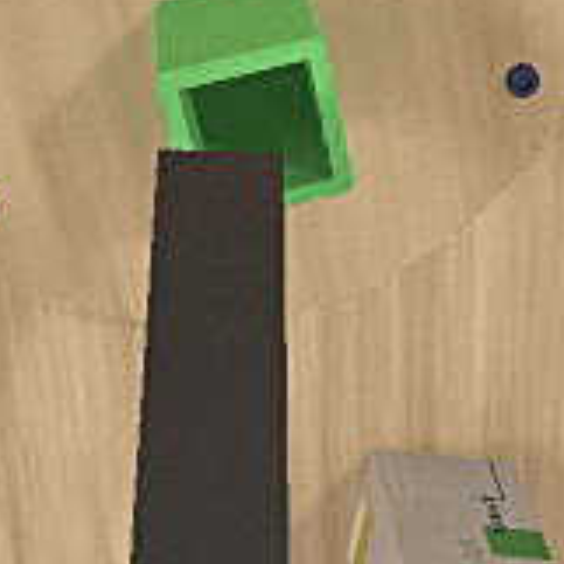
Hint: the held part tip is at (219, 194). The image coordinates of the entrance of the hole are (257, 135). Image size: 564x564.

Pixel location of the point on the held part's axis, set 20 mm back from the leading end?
(216, 323)
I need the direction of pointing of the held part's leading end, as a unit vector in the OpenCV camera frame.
[0.03, -0.75, 0.66]
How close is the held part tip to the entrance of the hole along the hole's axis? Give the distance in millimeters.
11.8 mm
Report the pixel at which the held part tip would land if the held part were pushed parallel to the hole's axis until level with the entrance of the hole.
(215, 155)
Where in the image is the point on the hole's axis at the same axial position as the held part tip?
(264, 172)
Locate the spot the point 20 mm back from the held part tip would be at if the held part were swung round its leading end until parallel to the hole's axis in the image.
(228, 271)
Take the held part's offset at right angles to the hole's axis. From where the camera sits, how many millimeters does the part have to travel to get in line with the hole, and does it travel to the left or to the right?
5.8 mm, to the right
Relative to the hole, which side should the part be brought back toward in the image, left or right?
Right
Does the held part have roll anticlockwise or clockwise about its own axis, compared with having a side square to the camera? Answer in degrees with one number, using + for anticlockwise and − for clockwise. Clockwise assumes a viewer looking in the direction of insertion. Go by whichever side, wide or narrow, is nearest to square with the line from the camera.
0
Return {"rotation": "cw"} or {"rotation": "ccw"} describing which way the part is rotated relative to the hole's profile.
{"rotation": "cw"}
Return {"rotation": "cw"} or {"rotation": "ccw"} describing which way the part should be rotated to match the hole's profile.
{"rotation": "ccw"}
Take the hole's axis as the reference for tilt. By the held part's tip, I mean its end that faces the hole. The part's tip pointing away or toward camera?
toward
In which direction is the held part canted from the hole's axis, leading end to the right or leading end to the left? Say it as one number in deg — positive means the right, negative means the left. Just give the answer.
+7
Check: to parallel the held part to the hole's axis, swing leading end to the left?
yes
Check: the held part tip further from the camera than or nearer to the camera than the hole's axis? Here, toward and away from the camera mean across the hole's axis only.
further
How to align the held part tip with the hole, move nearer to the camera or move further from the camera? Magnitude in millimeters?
1.9 mm nearer
